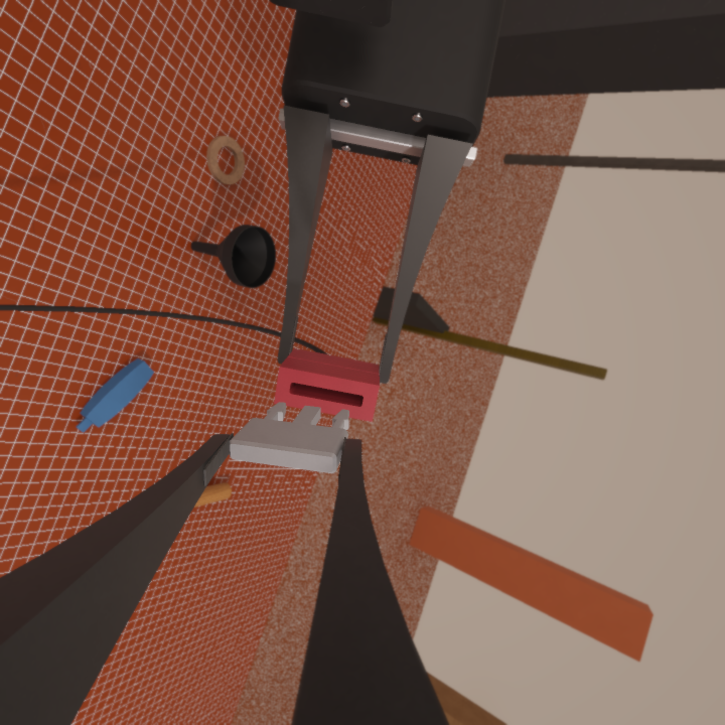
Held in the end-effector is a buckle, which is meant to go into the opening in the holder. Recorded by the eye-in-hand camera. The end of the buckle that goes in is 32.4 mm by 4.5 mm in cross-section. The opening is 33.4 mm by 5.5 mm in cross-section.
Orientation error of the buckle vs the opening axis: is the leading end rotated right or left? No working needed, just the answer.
right
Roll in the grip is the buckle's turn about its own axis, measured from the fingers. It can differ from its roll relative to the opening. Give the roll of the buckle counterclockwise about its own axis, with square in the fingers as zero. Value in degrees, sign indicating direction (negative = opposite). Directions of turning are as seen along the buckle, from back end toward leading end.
-1
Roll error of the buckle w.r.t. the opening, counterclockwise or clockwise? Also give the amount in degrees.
8 degrees counterclockwise
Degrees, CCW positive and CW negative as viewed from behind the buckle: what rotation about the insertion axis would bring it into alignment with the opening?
-8°
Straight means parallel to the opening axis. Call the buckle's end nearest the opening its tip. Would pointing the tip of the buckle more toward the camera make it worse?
Yes
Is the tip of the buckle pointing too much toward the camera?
Yes
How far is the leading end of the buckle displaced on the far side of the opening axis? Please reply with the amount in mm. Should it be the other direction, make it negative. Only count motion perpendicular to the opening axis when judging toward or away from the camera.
0.0
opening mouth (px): x=326, y=394
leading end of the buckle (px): x=313, y=411
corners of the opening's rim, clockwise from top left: x=290, y=382, x=363, y=395, x=361, y=407, x=288, y=393
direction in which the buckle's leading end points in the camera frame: [0.18, -0.31, 0.93]
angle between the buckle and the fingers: 10 degrees
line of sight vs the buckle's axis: 30 degrees
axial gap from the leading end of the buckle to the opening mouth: 23.7 mm
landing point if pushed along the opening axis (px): x=320, y=392
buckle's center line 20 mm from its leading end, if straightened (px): x=305, y=431
